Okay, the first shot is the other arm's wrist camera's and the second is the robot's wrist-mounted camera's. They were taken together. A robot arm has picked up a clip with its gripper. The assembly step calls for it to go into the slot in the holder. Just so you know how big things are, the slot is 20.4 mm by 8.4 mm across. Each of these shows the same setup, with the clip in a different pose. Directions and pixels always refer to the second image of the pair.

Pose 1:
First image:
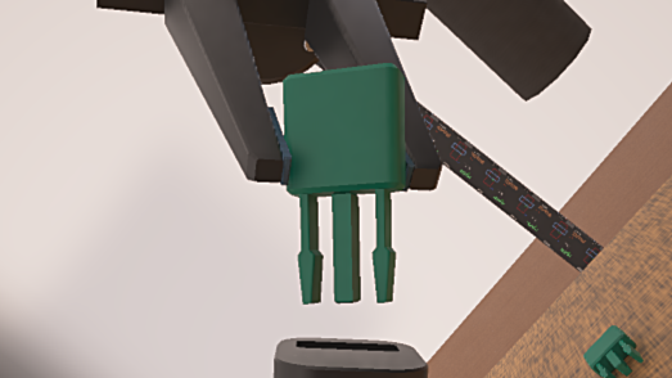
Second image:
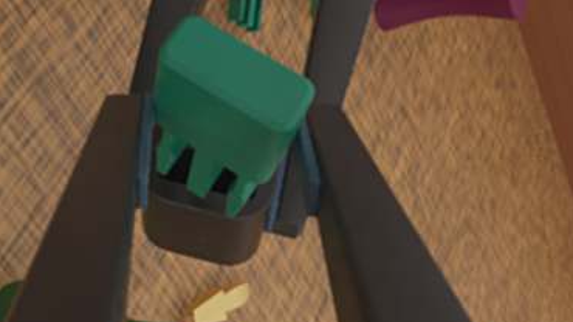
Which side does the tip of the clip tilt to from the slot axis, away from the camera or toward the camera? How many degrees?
Away, 5°
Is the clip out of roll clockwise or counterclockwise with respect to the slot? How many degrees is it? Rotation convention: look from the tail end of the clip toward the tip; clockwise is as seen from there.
Clockwise, 18°

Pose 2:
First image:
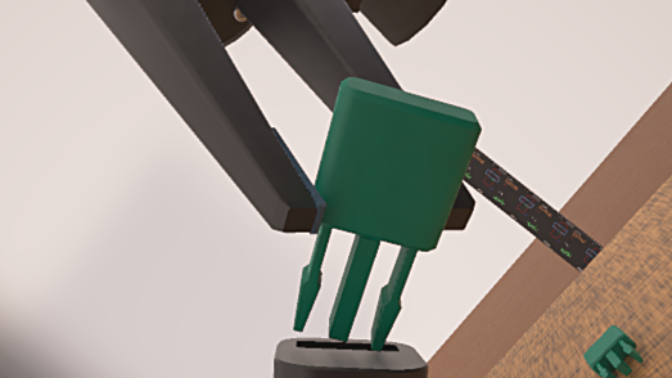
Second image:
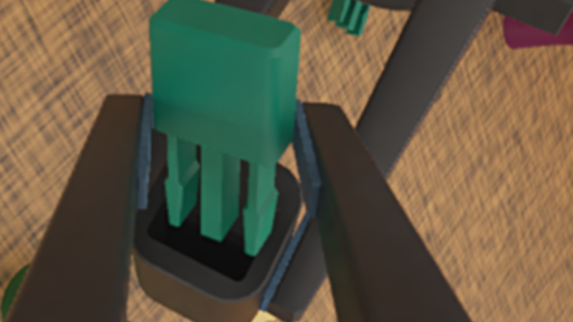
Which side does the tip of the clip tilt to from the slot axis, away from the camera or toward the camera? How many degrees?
Toward, 25°
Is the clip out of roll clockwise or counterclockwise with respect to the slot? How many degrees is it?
0°

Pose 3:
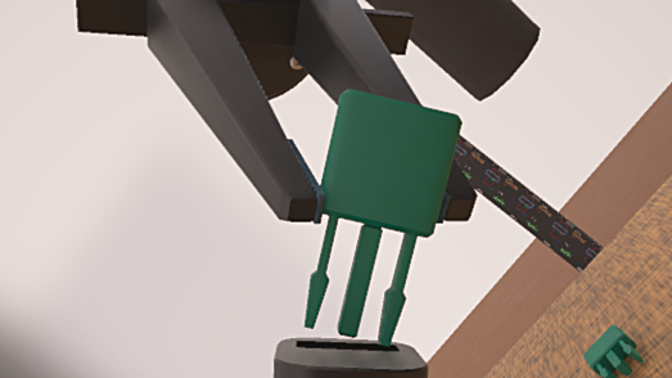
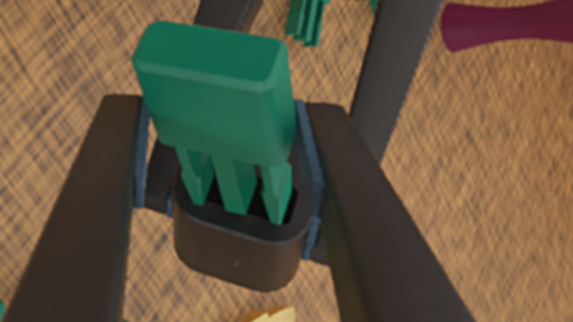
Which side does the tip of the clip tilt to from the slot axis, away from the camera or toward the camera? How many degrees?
Toward, 2°
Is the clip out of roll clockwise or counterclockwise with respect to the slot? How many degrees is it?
Clockwise, 1°

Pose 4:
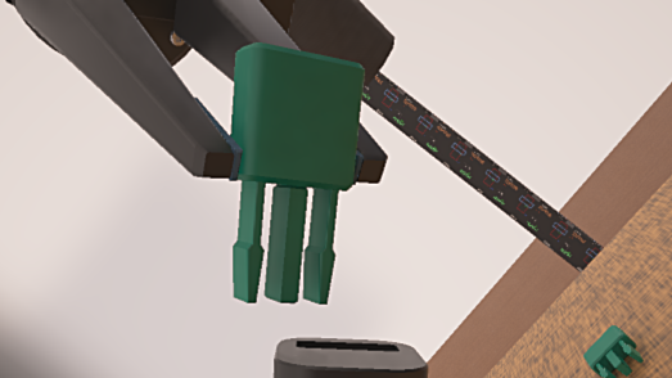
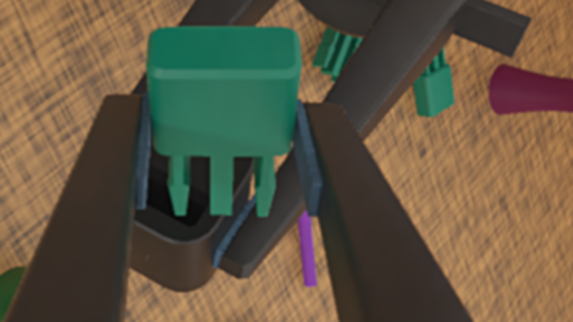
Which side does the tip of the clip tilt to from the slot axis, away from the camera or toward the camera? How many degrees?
Toward, 2°
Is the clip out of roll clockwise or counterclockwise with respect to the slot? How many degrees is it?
Counterclockwise, 29°
